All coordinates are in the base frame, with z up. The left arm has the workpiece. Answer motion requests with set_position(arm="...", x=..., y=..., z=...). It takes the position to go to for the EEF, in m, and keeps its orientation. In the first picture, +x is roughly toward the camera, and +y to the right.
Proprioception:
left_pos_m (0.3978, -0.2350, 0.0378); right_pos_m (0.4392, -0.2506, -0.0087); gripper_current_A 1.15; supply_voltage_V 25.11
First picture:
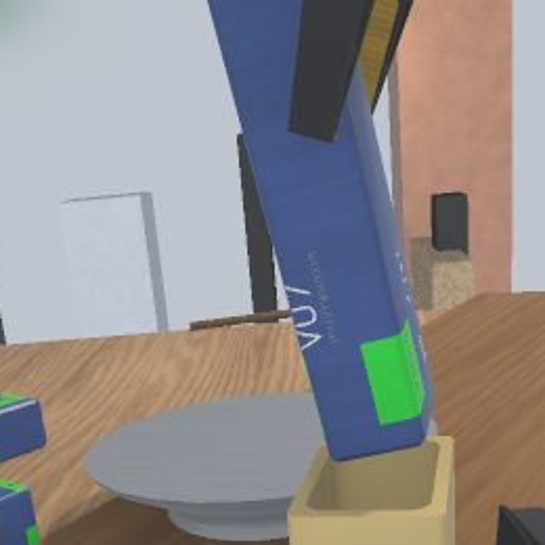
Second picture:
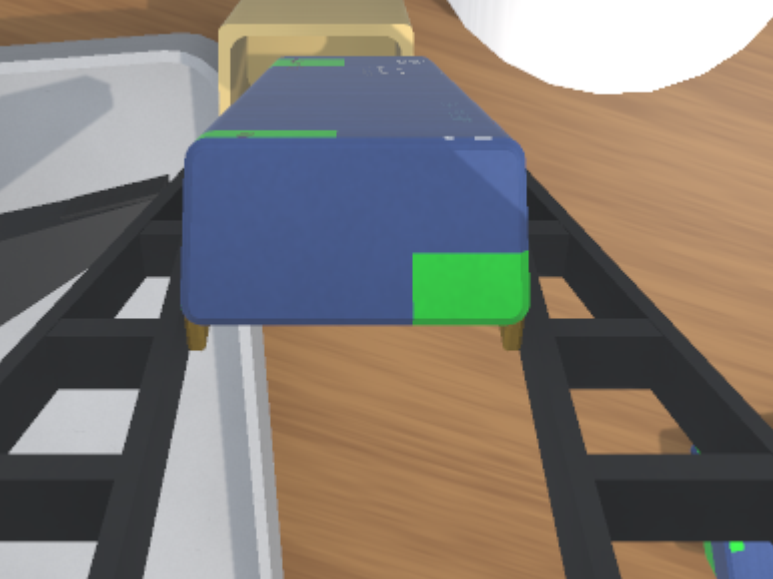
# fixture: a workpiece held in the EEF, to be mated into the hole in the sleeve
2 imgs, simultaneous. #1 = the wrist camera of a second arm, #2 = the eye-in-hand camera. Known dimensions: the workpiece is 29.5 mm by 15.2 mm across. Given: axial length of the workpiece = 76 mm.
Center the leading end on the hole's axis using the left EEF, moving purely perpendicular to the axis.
set_position(arm="left", x=0.4047, y=-0.2375, z=0.0378)
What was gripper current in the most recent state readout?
1.15 A
